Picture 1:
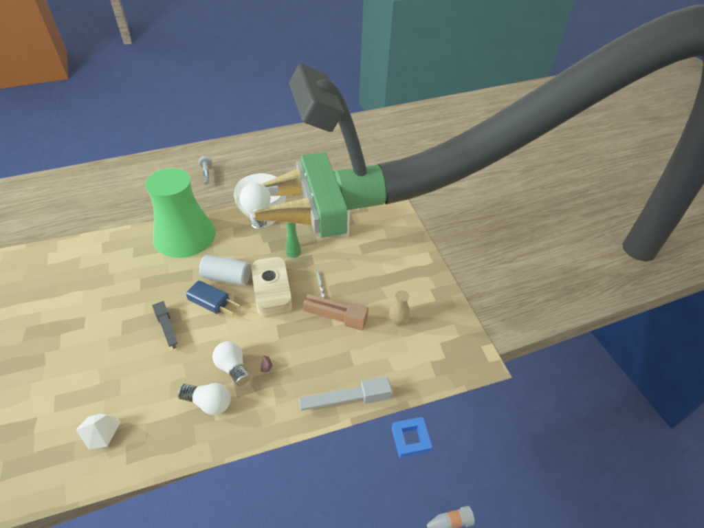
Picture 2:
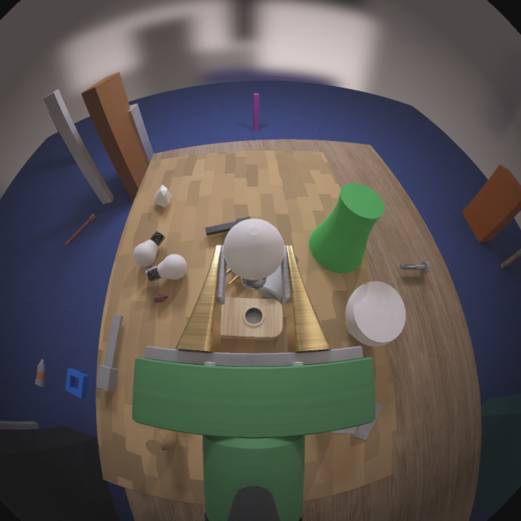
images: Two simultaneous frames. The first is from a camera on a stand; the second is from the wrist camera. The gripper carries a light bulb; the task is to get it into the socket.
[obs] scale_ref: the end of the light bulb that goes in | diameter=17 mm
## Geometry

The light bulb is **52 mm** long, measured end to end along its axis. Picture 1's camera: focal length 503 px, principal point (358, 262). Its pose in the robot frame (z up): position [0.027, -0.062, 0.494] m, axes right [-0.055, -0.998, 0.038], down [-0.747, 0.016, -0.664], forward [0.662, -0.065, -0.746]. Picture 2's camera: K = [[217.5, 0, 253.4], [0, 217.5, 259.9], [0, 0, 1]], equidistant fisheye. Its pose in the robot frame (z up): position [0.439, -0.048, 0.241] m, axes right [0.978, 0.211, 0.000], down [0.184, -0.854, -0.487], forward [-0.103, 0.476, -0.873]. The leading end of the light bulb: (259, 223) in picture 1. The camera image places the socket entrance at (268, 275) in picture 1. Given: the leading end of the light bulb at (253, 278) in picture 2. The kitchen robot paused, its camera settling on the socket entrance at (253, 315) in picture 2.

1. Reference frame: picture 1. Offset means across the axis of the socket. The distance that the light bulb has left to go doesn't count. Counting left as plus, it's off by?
2.2 mm

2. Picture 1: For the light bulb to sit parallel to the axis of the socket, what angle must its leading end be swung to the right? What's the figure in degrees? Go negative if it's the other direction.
0
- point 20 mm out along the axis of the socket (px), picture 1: (267, 264)
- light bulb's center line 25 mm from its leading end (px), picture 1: (256, 206)
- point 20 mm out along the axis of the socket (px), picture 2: (253, 310)
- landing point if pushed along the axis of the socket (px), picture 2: (253, 313)
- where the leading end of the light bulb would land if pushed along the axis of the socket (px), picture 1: (267, 275)
